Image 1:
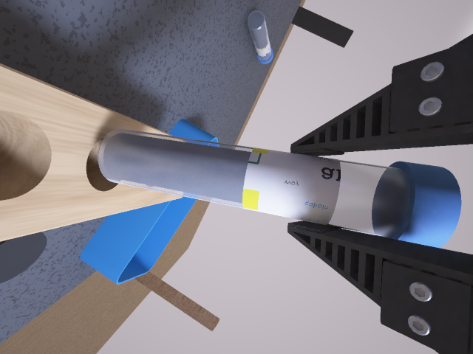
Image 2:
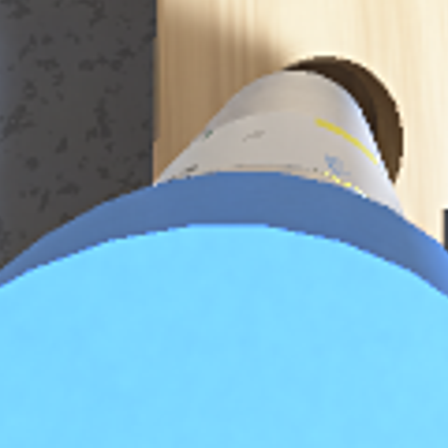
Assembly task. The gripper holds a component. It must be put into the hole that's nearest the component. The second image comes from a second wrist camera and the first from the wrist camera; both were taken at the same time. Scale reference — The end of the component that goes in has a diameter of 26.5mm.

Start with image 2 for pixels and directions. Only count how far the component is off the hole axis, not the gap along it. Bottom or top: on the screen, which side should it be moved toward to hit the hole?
top
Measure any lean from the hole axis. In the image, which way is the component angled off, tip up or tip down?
Tip up
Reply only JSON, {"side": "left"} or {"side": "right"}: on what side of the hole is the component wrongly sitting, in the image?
{"side": "left"}
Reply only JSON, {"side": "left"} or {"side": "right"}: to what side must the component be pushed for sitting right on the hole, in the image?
{"side": "right"}
